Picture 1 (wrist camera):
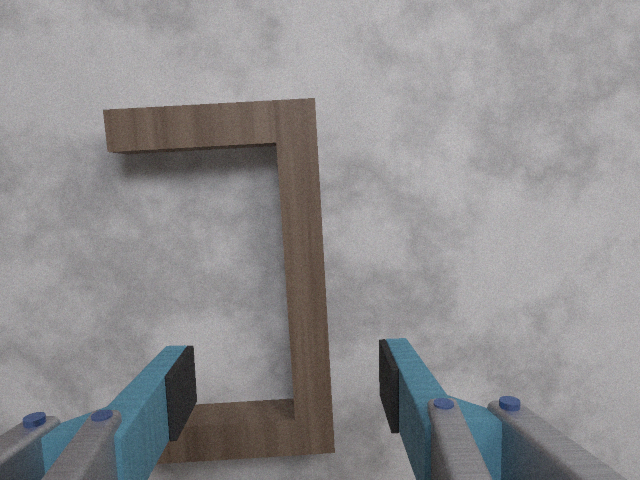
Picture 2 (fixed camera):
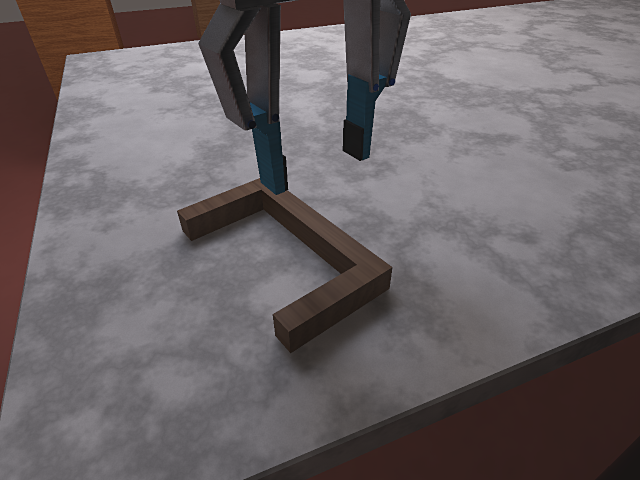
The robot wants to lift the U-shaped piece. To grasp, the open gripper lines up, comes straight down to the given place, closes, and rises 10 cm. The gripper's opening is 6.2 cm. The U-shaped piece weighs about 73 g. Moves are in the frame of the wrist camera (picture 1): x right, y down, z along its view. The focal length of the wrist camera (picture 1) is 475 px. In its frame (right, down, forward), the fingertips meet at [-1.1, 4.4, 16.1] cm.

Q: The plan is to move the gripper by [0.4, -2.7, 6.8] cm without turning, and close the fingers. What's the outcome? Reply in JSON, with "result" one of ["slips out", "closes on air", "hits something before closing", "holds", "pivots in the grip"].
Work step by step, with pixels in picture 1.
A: Open fingertips: [241, 277] and [369, 273]
Their height above the table: 0.7 cm
Way in: clear.
The fingers overlap it by 1.5 cm from their tips.
Width at the pads: 1.7 cm
Once gripped, the pads press on it head-on.
Weight: about 73 g
Center of mass: [261, 282], 2.1 cm horizontally from the middle of where it's gripped
The pads can hold that.
Answer: {"result": "holds"}
